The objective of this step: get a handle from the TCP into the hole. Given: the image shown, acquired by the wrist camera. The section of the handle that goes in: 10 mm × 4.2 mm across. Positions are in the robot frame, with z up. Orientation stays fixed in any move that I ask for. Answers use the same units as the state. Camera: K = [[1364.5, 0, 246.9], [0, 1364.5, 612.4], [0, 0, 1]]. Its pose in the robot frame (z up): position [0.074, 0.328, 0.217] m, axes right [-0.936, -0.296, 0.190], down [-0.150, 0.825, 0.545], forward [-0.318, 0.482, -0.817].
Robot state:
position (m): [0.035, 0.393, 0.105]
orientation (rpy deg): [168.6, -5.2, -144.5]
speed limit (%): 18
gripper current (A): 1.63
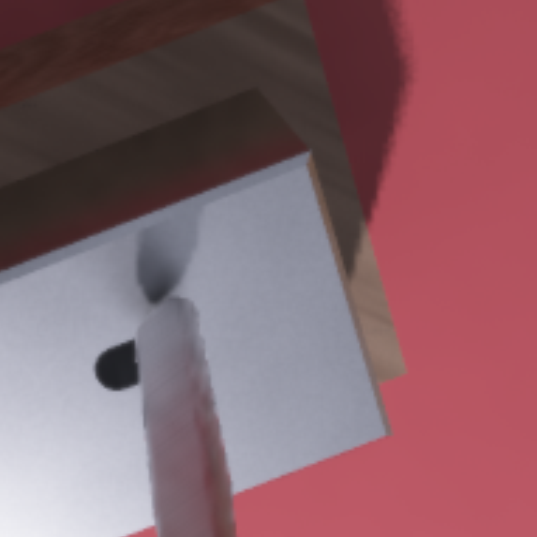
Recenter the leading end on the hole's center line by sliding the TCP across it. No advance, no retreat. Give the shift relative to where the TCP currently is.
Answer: [0.001, 0.009, 0.000]

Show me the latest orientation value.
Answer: [168.6, -5.2, -144.5]
